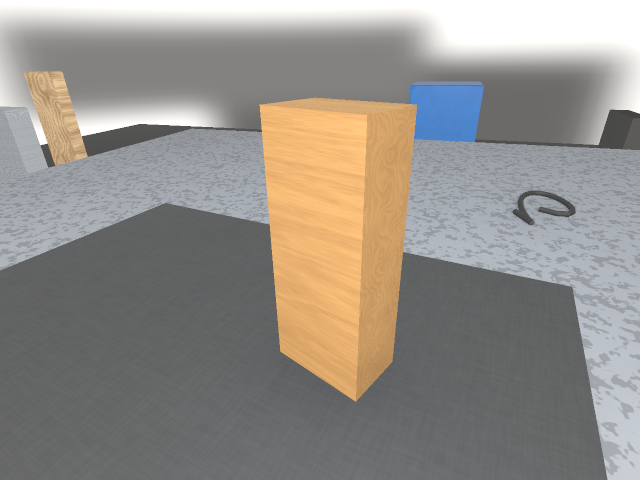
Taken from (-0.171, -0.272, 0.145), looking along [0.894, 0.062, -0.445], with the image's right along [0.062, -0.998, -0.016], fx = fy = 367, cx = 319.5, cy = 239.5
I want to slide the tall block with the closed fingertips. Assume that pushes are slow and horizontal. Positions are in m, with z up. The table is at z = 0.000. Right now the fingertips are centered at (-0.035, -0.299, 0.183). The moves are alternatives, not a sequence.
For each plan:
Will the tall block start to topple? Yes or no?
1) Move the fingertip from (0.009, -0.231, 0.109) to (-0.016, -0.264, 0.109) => Yes
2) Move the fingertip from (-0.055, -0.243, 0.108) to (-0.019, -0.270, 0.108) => Yes
